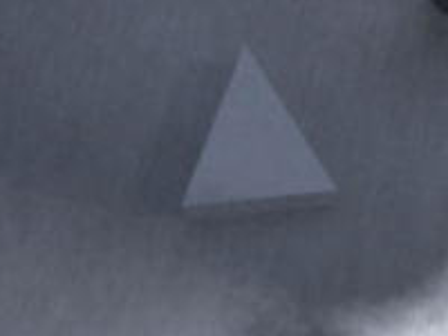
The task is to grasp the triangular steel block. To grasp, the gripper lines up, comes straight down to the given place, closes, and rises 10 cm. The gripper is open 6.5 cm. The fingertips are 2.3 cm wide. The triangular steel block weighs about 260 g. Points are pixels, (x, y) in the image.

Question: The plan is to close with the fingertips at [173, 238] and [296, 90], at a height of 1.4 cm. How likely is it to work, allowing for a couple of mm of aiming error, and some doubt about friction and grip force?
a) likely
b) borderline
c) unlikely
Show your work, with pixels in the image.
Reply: Way in: clear.
The fingers overlap it by 1.1 cm from their tips.
Width at the pads: 5.0 cm
Once gripped, the pads press on it about 10° from head-on.
Weight: about 260 g
Center of mass: [256, 154], 0.6 cm horizontally from the middle of where it's gripped
The pads can hold that.
Answer: a
